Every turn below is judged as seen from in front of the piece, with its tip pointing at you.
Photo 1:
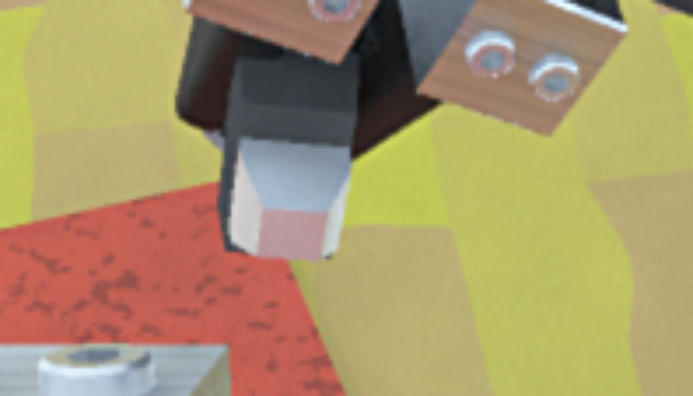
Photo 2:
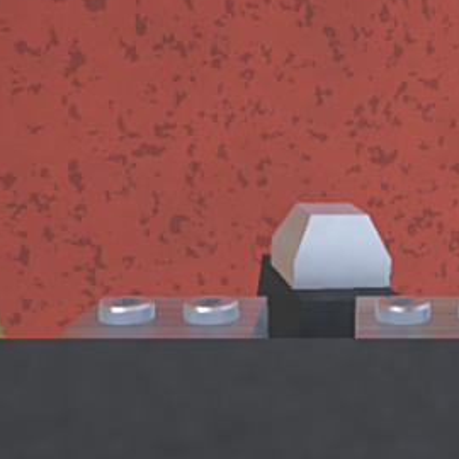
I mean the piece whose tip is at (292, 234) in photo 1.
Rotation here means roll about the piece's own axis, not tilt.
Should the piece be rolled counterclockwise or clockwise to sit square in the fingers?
Clockwise
